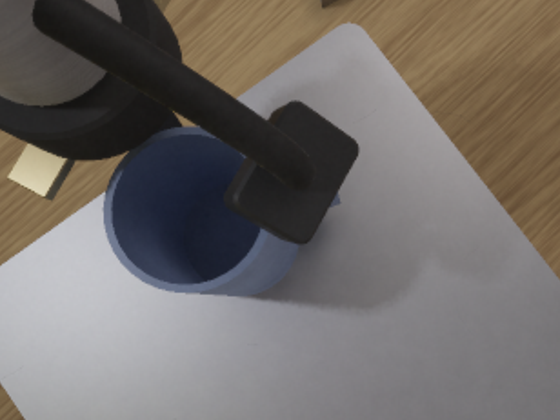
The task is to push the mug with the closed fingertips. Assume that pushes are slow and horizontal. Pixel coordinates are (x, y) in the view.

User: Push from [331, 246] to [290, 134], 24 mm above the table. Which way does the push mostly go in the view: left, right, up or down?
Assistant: up

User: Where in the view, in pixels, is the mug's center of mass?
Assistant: [232, 222]

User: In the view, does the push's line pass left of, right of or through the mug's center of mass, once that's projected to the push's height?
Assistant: Right of it

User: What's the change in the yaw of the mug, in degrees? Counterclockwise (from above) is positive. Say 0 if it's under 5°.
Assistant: 48
